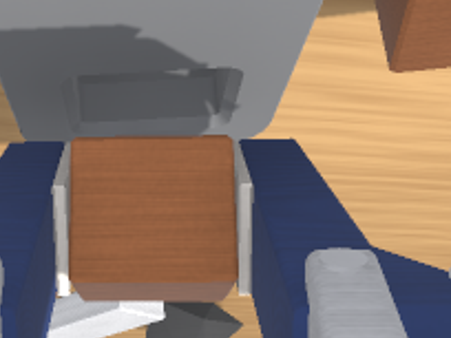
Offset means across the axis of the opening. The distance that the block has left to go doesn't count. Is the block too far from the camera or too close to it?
Too close to the camera, by 5.5 mm.
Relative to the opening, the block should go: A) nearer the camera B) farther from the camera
B
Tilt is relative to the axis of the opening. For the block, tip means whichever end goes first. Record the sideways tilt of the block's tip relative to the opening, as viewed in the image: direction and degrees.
Right, 3°
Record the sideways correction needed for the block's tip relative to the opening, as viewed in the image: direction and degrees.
Left, 3°
